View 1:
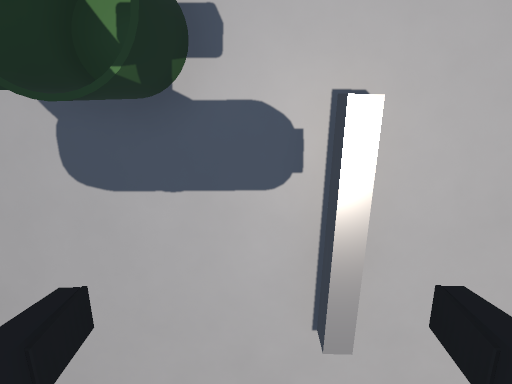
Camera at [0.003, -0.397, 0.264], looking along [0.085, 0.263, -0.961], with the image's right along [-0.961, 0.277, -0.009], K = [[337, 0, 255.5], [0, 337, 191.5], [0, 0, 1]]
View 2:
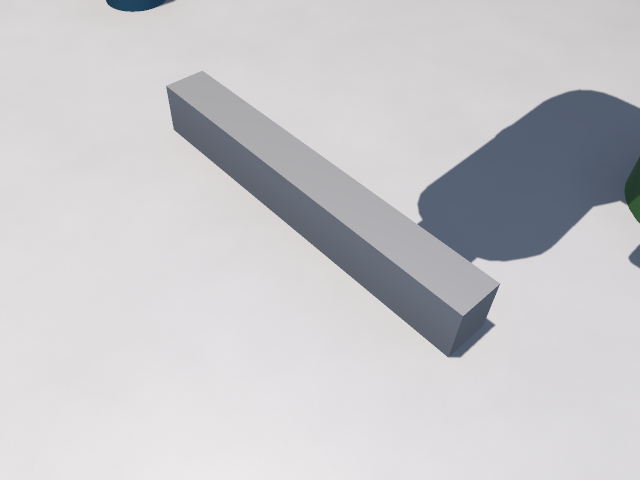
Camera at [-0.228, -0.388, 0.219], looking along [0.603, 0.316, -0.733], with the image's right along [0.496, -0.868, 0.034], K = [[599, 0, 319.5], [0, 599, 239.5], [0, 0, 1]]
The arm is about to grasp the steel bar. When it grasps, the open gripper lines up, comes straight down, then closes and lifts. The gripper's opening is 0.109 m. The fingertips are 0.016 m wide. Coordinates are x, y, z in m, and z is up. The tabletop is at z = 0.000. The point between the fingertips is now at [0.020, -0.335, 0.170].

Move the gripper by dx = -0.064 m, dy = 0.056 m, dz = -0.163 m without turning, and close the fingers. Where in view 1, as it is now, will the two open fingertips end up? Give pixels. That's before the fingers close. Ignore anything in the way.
[286, 224] and [421, 224]

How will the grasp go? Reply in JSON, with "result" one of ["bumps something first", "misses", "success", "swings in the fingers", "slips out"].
{"result": "success"}

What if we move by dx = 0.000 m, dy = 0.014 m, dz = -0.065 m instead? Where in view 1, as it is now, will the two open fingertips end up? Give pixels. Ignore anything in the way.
[161, 253] and [373, 252]

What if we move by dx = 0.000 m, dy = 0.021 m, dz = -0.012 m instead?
[130, 333] and [422, 332]

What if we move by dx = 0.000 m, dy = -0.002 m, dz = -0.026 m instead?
[120, 263] and [398, 262]
